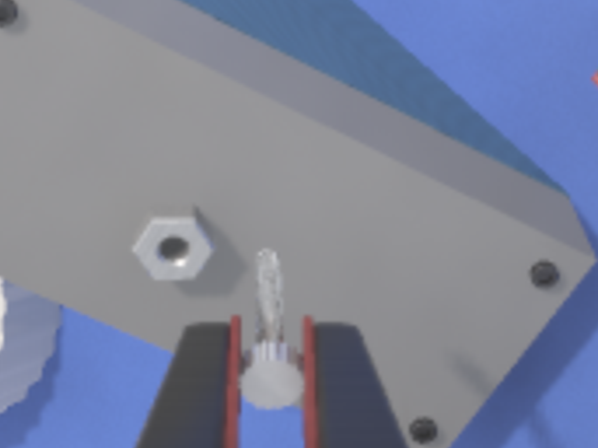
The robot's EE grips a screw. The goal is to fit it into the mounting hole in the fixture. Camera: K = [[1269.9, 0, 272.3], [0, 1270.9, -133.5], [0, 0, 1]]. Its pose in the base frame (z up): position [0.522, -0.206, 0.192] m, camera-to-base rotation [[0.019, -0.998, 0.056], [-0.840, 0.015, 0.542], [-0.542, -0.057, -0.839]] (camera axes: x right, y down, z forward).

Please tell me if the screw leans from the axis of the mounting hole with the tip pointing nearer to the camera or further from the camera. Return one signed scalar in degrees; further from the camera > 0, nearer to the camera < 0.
-3

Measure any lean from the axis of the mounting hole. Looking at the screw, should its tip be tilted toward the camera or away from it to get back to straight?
away

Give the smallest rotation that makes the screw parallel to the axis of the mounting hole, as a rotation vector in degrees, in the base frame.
[1, 3, 2]

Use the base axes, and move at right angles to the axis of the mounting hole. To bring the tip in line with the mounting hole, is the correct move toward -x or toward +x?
-x

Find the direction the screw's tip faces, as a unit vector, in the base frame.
[0.45, 0.51, -0.73]

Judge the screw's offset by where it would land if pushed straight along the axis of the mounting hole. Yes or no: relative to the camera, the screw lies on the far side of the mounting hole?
No

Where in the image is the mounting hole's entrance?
x=173, y=251

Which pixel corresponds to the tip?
x=267, y=258

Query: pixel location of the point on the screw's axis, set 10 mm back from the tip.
x=269, y=318

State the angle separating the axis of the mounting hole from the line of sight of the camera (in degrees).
37

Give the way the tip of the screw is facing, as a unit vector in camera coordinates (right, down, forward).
[-0.03, -0.40, 0.92]

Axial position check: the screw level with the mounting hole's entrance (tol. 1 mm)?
No

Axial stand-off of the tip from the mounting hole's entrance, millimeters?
16.5 mm

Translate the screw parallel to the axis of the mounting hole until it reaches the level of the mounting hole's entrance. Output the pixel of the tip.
x=262, y=180

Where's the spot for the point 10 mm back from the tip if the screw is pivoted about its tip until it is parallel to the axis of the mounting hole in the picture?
x=271, y=314
